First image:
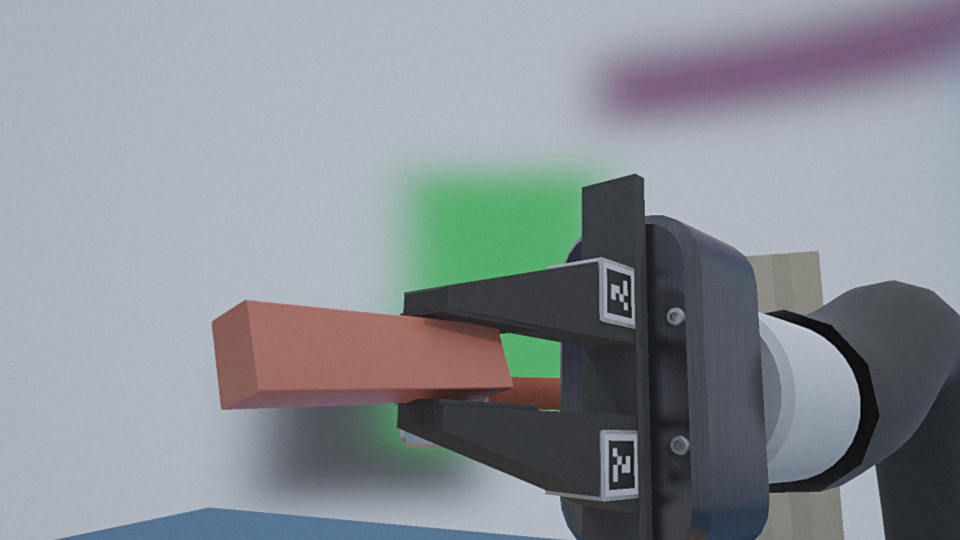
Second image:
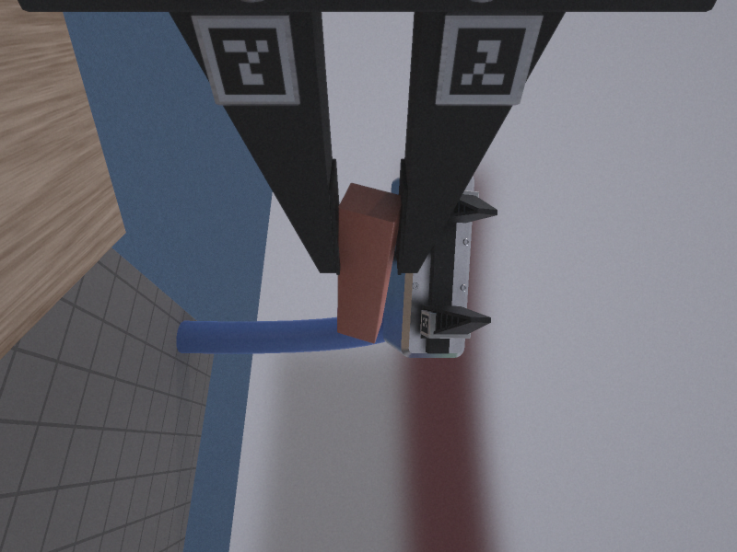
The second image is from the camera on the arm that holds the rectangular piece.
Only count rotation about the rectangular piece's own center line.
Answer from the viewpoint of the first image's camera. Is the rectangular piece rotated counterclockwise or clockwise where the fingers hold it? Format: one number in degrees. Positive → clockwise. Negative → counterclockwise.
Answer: -17
